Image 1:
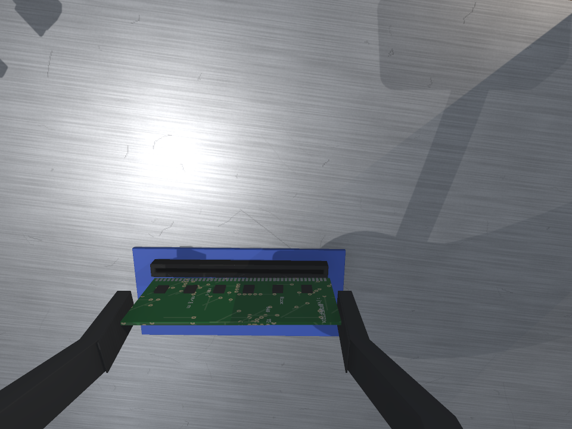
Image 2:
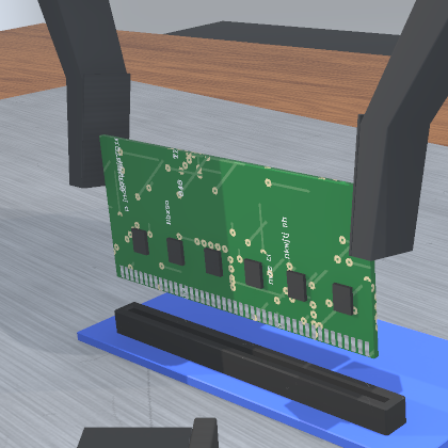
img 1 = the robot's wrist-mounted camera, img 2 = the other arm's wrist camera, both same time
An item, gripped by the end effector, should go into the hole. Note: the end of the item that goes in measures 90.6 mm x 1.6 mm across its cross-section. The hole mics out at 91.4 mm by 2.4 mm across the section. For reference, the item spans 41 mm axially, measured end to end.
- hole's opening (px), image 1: (239, 271)
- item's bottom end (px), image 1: (242, 279)
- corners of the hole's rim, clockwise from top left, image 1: (157, 268), (320, 270), (320, 274), (158, 272)
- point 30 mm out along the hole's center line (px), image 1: (231, 299)
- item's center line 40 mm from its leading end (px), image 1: (231, 322)
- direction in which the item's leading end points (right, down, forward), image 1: [0.00, -0.27, 0.96]
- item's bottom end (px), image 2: (234, 312)
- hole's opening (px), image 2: (245, 348)
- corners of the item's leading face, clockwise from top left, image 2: (122, 278), (126, 276), (370, 354), (366, 357)
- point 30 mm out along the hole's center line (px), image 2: (235, 238)
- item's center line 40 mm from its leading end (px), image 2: (221, 162)
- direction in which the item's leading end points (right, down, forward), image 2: [0.05, 0.94, 0.32]
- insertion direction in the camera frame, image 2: [0.05, 0.94, 0.32]
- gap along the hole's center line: 9.3 mm
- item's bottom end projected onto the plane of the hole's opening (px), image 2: (237, 346)
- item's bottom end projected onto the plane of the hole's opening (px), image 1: (244, 271)

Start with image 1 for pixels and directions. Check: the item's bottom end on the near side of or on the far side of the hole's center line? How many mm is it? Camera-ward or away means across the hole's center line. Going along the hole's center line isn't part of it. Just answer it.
near side, 0.8 mm

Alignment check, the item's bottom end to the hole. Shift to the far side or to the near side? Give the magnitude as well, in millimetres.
far side, 0.8 mm

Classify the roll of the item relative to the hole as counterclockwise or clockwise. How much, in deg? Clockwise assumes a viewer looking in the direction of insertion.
counterclockwise, 1°

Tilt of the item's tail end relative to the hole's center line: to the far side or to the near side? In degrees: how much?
0°
